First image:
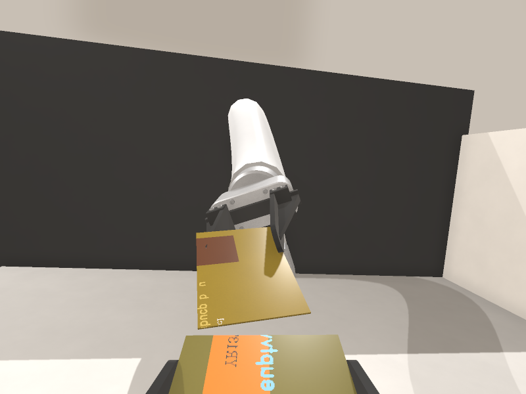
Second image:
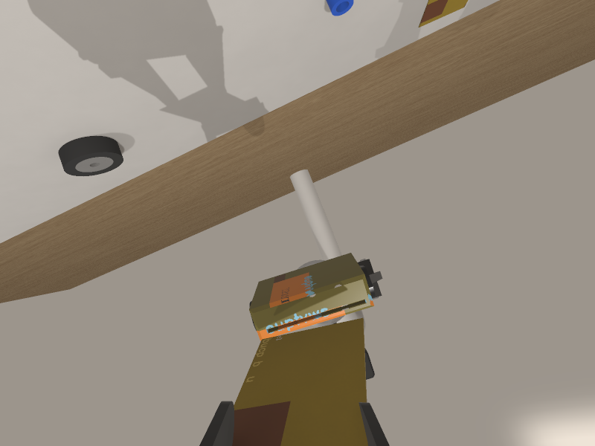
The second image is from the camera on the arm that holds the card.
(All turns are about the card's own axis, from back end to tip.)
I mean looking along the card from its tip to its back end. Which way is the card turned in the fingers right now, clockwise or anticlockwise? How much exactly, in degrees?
clockwise, 19.7°

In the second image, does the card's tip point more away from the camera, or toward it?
away
